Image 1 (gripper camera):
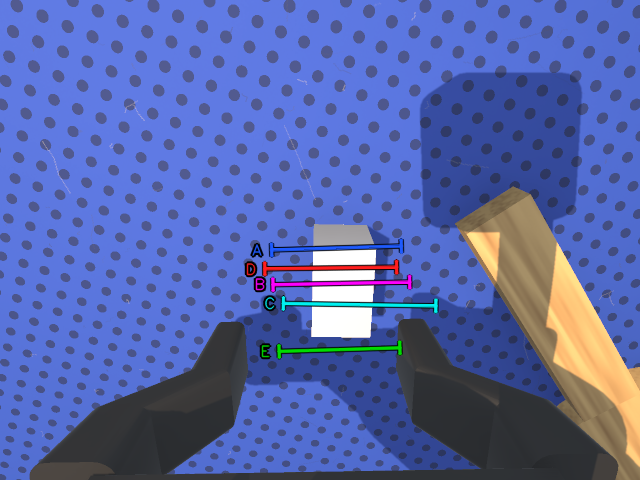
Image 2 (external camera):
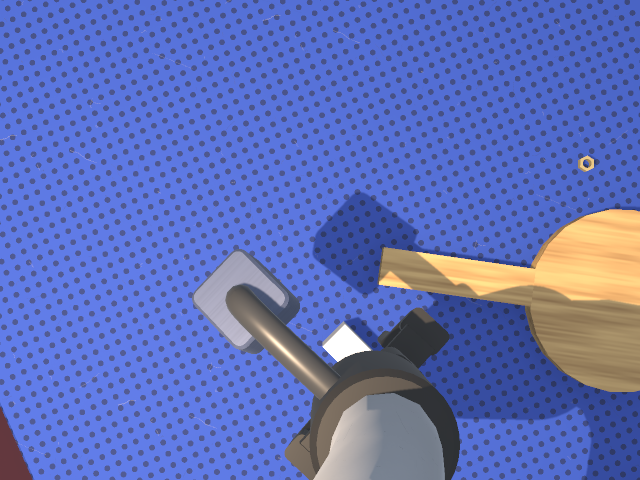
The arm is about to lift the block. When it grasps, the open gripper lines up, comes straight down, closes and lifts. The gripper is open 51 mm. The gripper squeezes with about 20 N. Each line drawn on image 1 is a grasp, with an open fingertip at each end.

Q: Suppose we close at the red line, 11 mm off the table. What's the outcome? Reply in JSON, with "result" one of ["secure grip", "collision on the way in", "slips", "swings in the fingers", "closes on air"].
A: {"result": "secure grip"}
